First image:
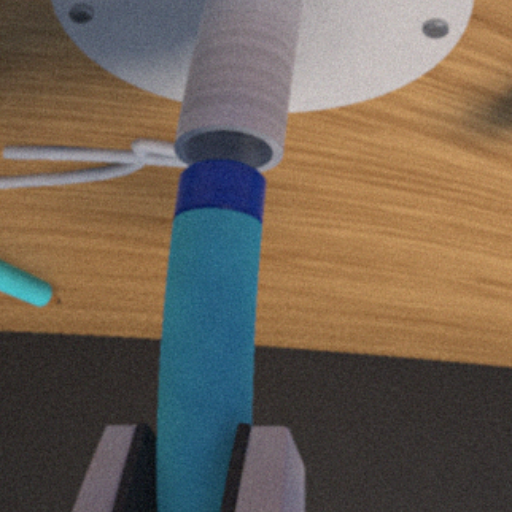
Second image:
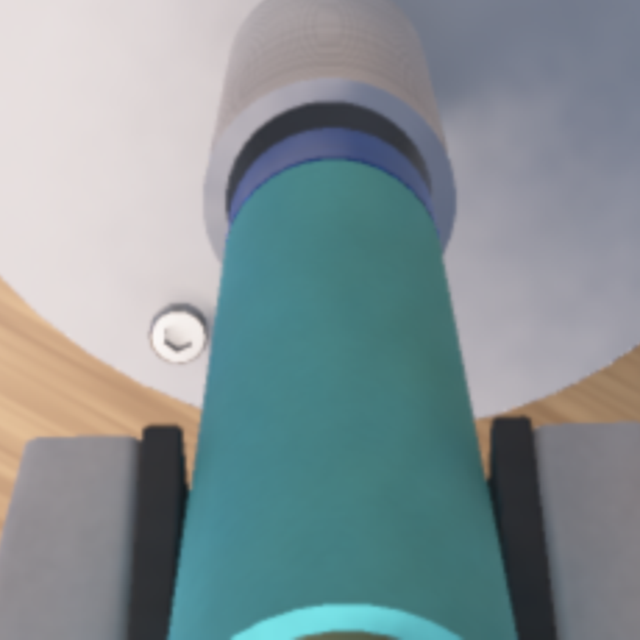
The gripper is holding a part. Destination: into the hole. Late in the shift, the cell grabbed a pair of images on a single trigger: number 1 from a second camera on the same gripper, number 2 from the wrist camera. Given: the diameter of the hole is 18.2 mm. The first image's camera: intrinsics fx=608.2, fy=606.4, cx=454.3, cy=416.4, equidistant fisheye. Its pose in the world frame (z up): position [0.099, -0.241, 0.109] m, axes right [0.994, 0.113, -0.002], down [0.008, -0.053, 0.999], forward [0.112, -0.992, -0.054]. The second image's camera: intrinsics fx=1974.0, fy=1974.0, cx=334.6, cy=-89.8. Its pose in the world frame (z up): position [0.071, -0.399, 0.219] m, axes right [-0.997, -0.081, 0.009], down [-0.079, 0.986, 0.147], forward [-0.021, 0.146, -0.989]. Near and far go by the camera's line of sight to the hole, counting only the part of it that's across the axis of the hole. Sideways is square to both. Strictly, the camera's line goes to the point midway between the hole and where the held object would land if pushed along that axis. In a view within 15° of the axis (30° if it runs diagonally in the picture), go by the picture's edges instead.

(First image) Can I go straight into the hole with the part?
Yes. It's lined up and straight, so slide it straight in.
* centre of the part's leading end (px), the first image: (223, 176)
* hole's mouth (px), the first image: (228, 152)
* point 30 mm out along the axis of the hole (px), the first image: (212, 295)
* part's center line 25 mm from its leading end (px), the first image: (210, 298)
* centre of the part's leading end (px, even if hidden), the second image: (332, 225)
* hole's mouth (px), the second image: (329, 202)
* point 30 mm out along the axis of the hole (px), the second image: (331, 323)
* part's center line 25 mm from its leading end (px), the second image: (334, 332)
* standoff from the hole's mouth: 6 mm
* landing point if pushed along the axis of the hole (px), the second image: (331, 205)
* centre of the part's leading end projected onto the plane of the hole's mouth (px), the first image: (226, 151)

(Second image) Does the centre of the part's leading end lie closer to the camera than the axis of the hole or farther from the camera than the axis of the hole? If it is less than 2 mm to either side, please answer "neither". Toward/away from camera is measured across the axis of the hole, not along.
neither

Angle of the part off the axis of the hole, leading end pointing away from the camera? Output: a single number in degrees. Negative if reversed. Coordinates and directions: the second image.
0
